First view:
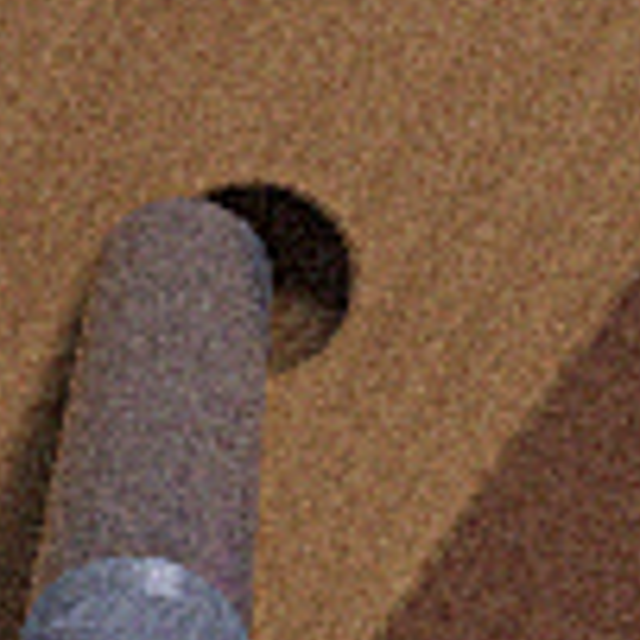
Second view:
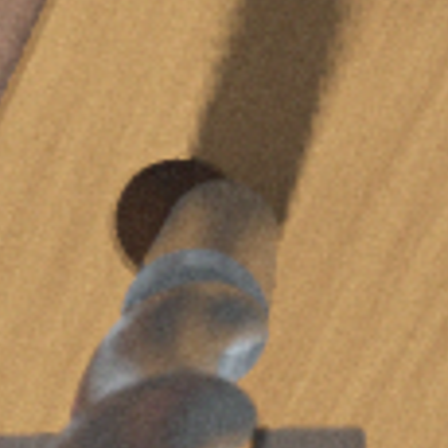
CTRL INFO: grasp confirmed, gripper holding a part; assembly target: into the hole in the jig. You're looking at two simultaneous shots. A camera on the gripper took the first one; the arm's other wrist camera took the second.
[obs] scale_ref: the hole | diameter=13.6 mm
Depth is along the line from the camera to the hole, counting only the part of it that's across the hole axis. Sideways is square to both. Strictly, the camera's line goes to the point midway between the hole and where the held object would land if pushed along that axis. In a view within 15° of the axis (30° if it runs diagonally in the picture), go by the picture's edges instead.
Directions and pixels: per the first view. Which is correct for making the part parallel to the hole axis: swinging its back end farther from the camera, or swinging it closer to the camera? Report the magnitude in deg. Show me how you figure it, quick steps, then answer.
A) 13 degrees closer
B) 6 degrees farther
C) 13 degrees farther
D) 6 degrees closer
If it were straight, the part would be seen about 19° from end-on
It's seen about 25° from end-on
Its back end leans 25 - 19 = 6° farther from the camera, so its leading end points closer to the camera
Answer: D
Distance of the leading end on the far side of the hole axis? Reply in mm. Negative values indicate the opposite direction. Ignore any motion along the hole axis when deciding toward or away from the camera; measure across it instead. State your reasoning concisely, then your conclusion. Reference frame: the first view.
The first view: leading end at x=183, y=272, hole at x=251, y=287
The second view: leading end at x=222, y=234, hole at x=179, y=223
Let g be the gap along the axis, d the offset away from the first view's camera, and s the offset to the right in the first view
s ≈ -4.3 mm
In the first view it looks -1.6 mm out along the axis: 0.33 g + 0.94 d + 0.03 s = -1.6
In the second view it looks -1.1 mm out along the axis: 0.28 g - 0.73 d + 0.62 s = -1.1
Solving: g = 0.8 mm, d = -1.8 mm
Answer: -1.8
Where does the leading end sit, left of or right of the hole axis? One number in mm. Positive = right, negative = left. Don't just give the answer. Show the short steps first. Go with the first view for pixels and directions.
Leading end at x=183, y=272, hole at x=251, y=287
Gap along the axis ≈ 0.8 mm
Pushed straight in, it lands at x=182, y=269
Its miss has a component of 65.6 px left
Scale that way ≈ 15.19 px/mm
Offset = 65.6 / 15.19 = 4.3 mm
Answer: -4.3
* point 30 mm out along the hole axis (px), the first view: x=277, y=463
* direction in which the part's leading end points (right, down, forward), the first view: [0.08, -0.48, 0.87]
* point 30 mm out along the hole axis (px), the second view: x=132, y=308
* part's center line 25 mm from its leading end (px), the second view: x=209, y=275
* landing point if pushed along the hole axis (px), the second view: x=223, y=233
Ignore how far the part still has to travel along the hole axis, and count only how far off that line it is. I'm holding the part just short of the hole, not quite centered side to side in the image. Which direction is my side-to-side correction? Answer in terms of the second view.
Leftward.
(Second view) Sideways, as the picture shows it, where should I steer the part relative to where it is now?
Further left
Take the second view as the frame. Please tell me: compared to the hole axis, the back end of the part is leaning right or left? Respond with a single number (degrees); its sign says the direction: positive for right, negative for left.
+1
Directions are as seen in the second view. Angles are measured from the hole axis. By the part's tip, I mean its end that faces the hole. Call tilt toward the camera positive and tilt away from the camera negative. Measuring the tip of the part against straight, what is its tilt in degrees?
-7°
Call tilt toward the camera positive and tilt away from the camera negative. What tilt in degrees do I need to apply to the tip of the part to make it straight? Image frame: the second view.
+7°
